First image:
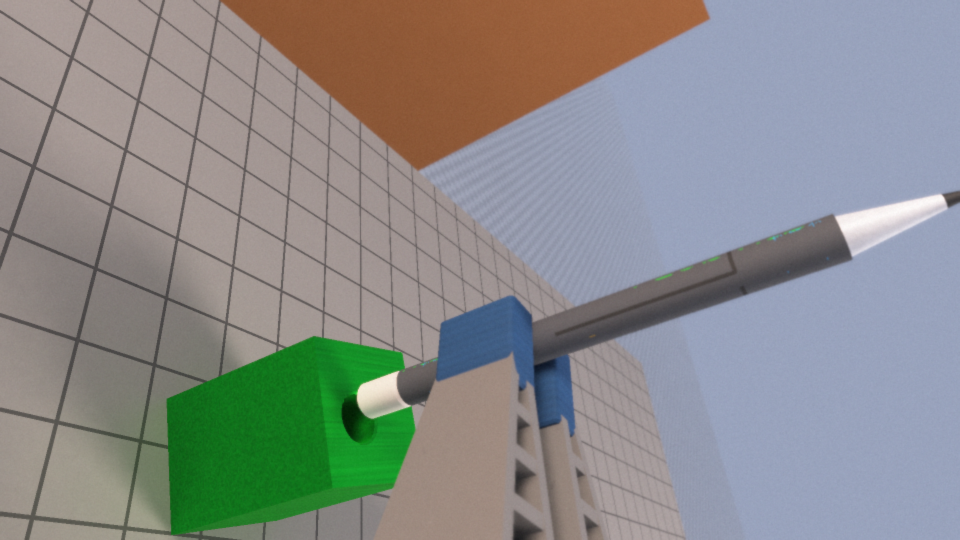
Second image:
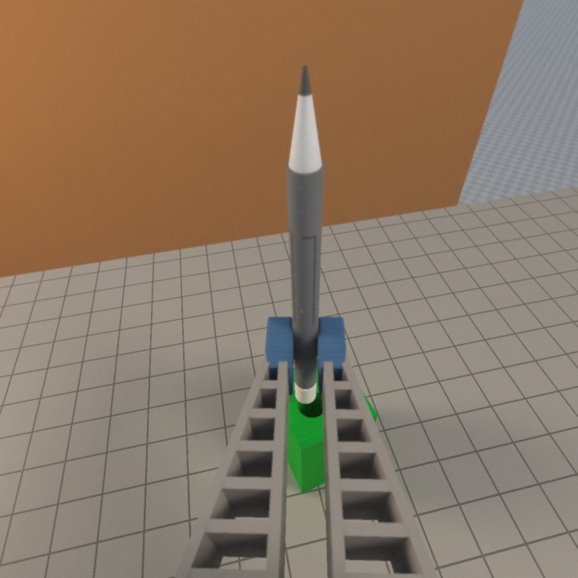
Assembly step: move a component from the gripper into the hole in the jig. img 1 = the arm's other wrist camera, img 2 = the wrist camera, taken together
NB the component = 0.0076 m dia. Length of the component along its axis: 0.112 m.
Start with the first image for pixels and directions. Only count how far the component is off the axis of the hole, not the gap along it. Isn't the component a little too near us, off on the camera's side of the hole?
Yes
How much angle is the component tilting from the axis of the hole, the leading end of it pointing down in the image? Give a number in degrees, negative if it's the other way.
0
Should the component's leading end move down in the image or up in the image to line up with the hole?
down
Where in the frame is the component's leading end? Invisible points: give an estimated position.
[365, 401]
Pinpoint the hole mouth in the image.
[360, 417]
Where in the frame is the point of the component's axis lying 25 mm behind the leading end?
[463, 368]
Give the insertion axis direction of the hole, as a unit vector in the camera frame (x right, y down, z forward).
[-0.84, 0.36, 0.41]
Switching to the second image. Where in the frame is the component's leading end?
[305, 395]
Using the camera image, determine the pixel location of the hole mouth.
[311, 403]
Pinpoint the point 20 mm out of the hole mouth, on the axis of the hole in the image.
[312, 375]
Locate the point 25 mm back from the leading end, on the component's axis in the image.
[305, 357]
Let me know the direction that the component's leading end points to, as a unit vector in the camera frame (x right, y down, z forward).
[0.03, 0.68, 0.73]
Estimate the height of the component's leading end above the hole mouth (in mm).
3
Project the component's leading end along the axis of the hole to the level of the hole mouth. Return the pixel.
[305, 399]
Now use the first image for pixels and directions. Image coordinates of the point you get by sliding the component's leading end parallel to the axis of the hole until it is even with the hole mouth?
[354, 406]
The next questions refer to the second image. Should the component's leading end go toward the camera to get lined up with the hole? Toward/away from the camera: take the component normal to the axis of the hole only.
yes
